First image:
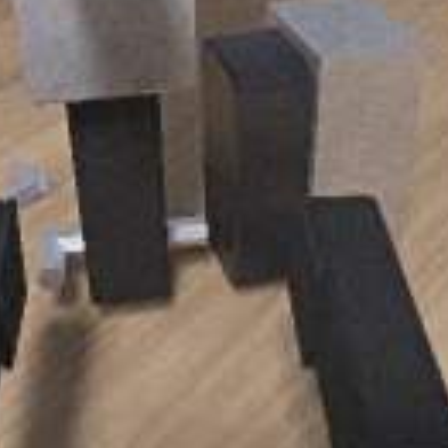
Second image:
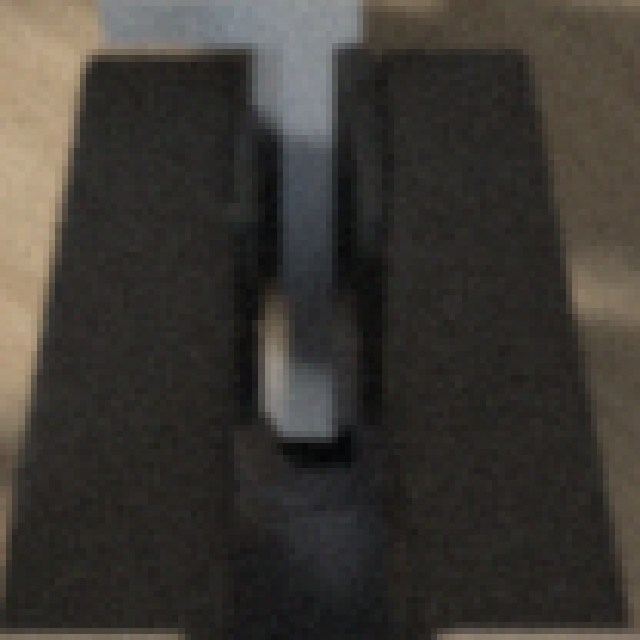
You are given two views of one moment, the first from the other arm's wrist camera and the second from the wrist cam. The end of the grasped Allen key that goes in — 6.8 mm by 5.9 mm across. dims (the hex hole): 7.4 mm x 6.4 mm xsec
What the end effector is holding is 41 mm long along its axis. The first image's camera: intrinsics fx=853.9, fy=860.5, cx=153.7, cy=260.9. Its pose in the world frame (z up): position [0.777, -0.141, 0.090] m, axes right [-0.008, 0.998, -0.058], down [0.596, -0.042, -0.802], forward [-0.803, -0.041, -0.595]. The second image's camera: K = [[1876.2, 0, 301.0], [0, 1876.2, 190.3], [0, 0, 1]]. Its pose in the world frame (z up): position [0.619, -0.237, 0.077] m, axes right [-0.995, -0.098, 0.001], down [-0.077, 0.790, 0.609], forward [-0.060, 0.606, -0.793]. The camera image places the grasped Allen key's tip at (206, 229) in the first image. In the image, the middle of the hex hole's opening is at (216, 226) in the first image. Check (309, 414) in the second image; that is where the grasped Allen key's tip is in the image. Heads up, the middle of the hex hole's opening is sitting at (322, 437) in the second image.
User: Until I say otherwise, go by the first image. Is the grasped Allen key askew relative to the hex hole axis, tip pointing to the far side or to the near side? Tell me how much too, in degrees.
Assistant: near side, 6°
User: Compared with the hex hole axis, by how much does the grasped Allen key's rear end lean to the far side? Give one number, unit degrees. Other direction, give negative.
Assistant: +6
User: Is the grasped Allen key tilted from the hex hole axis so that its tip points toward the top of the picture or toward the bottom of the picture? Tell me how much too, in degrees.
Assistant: down, 4°
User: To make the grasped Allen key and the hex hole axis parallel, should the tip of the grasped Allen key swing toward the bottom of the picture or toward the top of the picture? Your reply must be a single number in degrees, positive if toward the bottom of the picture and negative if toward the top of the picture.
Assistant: -4
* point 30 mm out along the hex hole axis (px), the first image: (93, 248)
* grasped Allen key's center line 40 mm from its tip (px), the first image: (39, 246)
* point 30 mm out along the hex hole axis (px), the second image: (267, 123)
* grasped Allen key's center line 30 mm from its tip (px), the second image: (307, 90)
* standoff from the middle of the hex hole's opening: 2.6 mm
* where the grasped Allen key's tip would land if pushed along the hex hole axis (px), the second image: (313, 438)
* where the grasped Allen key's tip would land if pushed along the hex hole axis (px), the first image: (217, 227)
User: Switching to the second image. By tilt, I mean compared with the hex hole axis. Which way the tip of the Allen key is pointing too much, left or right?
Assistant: It points too much to the left.
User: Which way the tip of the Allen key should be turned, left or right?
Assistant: It should be turned to the right.
